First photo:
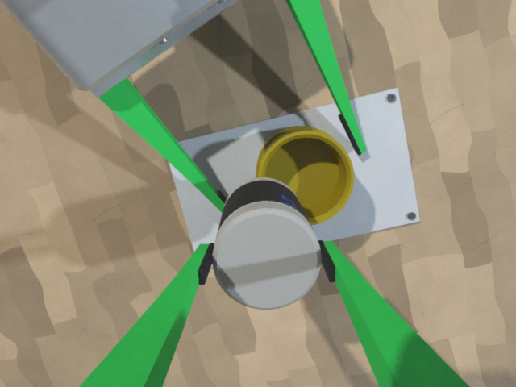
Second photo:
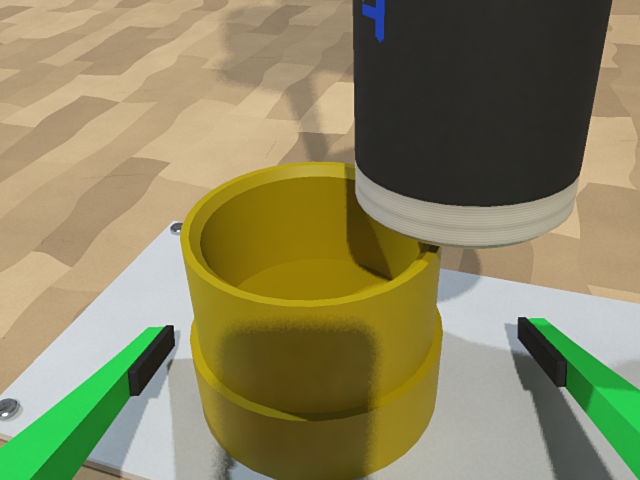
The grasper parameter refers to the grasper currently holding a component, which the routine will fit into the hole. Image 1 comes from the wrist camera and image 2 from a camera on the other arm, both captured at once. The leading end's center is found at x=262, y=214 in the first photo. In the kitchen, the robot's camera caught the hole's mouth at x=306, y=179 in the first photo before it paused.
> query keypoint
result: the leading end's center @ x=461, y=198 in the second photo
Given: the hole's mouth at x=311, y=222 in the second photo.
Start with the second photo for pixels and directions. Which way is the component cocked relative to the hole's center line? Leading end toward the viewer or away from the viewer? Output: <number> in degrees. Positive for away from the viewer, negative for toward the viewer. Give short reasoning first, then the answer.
Leading end at x=461, y=198
30 mm back along its center line: x=473, y=54
If it were straight, that would be at x=476, y=57
The difference has a component of 3.2 px away from the viewer
At about 1.86 px/mm, that's 3.2 / 1.86 = 1.7 mm
Its tail end leans asin(1.7 / 30) = 3° that way, so its leading end points toward the viewer
So: -3

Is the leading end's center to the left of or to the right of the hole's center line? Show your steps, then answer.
Leading end at x=461, y=198, hole at x=311, y=222
Gap along the axis ≈ 2.9 mm
Pushed straight in, it lands at x=460, y=209
Its miss has a component of 147.9 px to the right
Scale that way ≈ 4.78 px/mm
Offset = 147.9 / 4.78 = 30.9 mm
So: Right

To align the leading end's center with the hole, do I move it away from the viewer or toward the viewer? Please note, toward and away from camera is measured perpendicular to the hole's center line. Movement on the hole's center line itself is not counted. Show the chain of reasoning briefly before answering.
Leading end at x=461, y=198, hole at x=311, y=222
Gap along the axis ≈ 2.9 mm
Pushed straight in, it lands at x=460, y=209
Its miss has a component of 16.5 px away from the viewer
Scale that way ≈ 2.55 px/mm
Offset = 16.5 / 2.55 = 6.5 mm
So: Toward

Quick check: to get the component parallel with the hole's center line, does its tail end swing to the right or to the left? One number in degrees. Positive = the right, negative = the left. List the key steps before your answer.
Leading end at x=461, y=198
30 mm back along its center line: x=473, y=54
If it were straight, that would be at x=476, y=57
The difference has a component of 2.6 px to the left
At about 5.51 px/mm, that's 2.6 / 5.51 = 0.5 mm
Its tail end leans asin(0.5 / 30) = 1° that way, so its leading end points to the right
So: 1

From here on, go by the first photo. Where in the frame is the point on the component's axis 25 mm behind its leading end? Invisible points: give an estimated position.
x=263, y=229

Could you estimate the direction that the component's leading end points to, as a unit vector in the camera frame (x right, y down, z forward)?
[-0.02, -0.24, 0.97]

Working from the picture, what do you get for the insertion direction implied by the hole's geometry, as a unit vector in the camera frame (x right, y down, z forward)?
[0.02, -0.19, 0.98]

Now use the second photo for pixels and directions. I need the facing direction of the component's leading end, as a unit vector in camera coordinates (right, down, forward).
[0.03, 0.86, 0.52]

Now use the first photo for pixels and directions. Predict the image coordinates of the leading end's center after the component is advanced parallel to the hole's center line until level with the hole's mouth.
x=262, y=213
